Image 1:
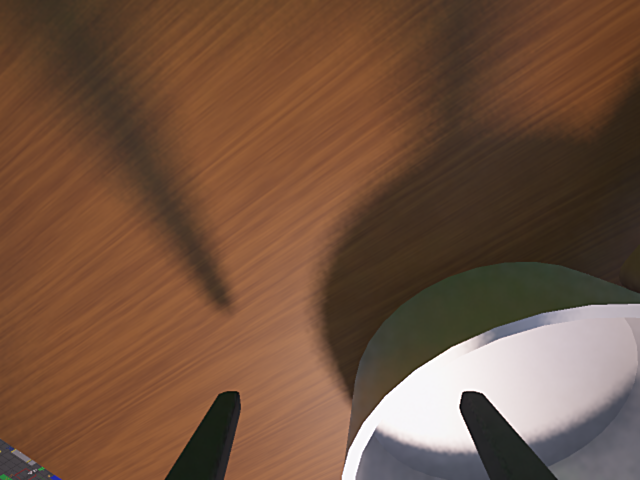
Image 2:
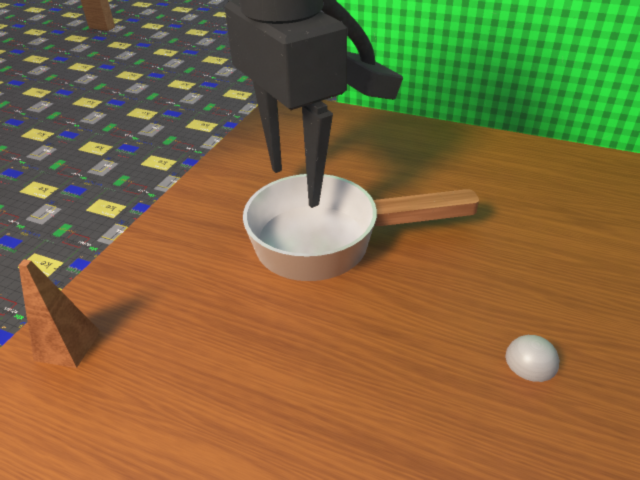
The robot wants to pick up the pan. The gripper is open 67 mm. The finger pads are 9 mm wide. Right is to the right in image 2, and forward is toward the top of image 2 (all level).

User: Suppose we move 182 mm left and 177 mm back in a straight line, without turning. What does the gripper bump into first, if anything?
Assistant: The pan
